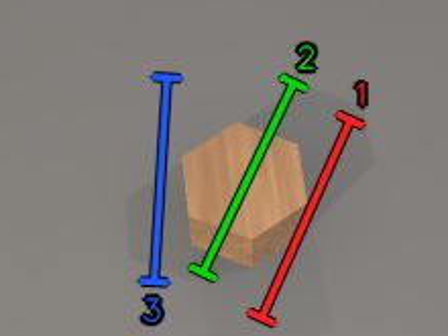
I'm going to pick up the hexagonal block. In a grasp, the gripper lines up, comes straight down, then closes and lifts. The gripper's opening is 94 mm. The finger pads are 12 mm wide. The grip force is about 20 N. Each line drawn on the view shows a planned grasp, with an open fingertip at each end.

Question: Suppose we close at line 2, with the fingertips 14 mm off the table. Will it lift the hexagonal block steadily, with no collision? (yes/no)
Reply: yes
